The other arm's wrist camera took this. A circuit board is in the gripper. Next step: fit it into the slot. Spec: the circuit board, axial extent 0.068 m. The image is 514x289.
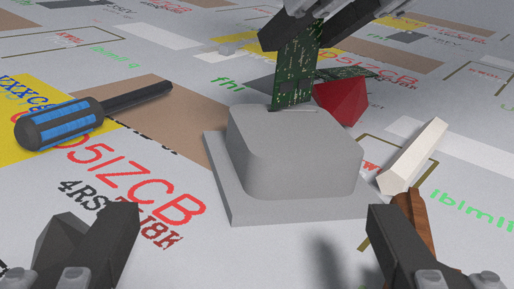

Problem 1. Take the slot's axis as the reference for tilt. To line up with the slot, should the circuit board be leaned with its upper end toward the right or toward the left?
Its upper end should be leaned toward the right.
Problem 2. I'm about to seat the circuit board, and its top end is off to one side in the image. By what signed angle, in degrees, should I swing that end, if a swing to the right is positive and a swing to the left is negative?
2°
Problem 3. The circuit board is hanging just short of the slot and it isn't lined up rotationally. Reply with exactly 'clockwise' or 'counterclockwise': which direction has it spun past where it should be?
counterclockwise
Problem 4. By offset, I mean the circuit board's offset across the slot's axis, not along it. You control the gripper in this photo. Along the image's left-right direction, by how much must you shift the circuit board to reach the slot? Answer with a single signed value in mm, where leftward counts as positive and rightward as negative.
-2 mm
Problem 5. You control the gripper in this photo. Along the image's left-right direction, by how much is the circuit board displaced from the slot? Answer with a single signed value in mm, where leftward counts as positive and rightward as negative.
+2 mm
